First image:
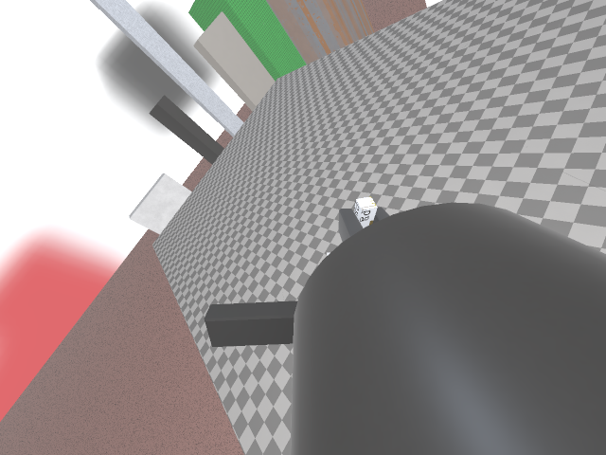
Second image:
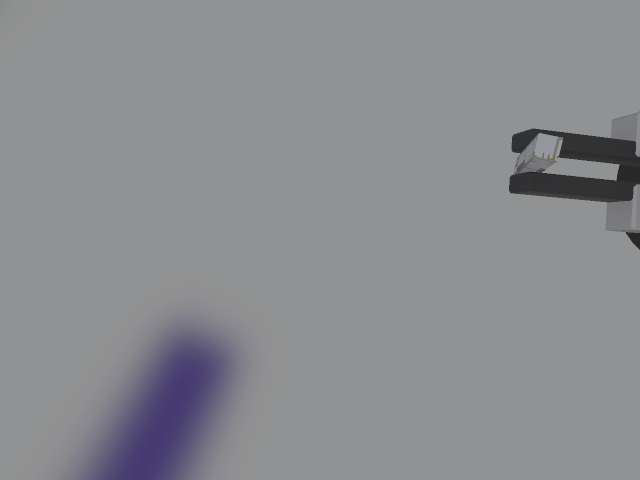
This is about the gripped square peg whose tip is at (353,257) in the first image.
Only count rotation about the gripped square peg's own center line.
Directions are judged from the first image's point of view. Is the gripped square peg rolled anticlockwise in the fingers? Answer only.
yes
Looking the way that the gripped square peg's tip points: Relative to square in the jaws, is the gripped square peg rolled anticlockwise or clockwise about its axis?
anticlockwise
